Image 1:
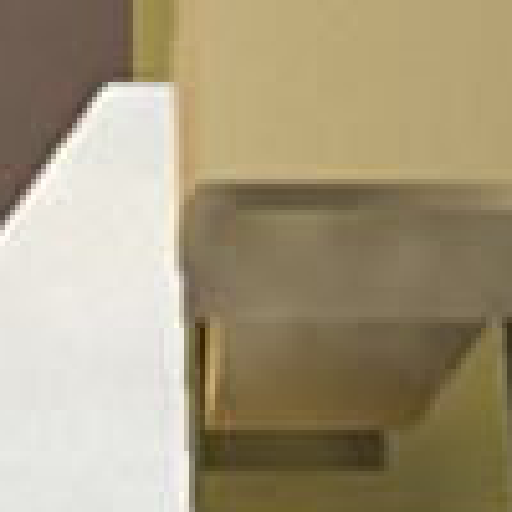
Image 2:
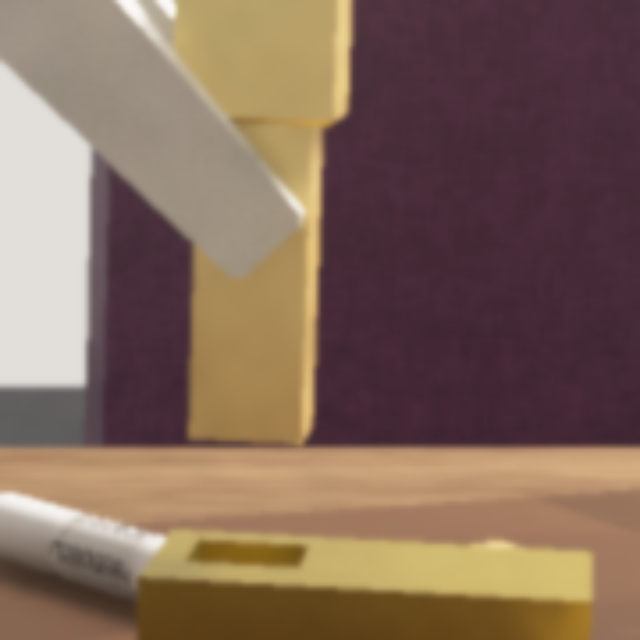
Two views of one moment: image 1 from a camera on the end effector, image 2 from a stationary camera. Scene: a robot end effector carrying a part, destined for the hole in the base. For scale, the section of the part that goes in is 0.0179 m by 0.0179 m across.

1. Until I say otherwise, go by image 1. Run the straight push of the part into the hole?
Yes. It's lined up and straight, so push it straight in.
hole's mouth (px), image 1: (290, 378)
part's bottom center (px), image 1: (306, 329)
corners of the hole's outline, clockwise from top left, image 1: (197, 288), (376, 288), (387, 472), (199, 472)
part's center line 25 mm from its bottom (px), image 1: (333, 246)
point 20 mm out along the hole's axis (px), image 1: (306, 327)
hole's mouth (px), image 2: (248, 553)
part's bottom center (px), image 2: (251, 432)
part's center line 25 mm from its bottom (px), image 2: (256, 278)
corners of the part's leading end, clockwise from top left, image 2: (203, 420), (311, 426), (301, 444), (188, 438)
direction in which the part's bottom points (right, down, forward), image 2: [-0.04, 0.98, 0.19]
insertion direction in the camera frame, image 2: [-0.04, 0.98, 0.19]
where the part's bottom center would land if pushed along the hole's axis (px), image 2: (247, 553)
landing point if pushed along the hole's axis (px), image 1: (290, 379)
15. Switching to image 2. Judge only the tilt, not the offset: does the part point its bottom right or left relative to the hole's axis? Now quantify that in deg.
0°
